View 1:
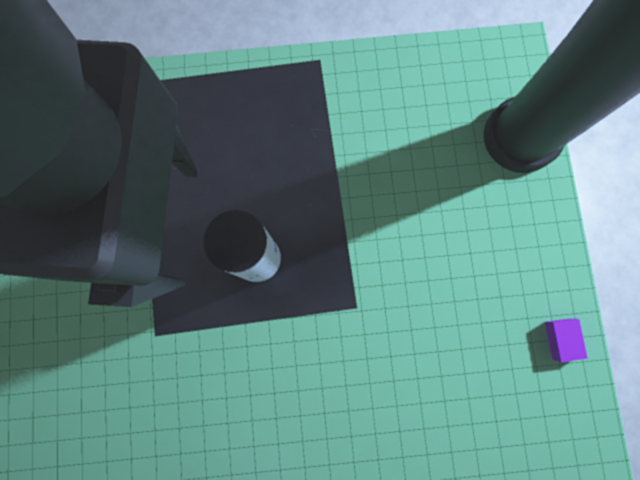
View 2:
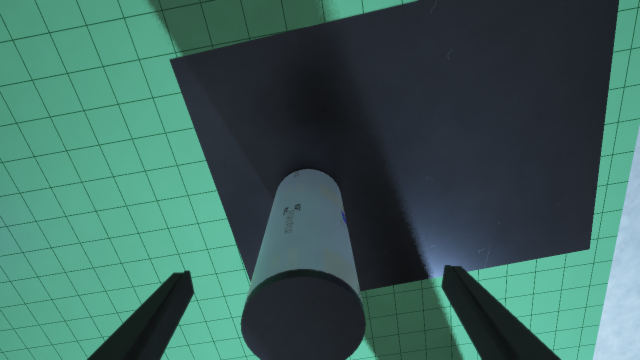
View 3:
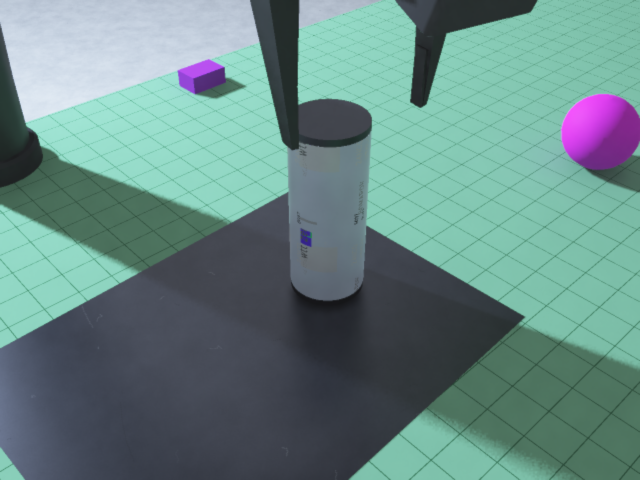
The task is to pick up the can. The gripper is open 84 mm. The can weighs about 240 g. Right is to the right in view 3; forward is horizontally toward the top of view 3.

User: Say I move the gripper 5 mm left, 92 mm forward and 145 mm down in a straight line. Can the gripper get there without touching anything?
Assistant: No
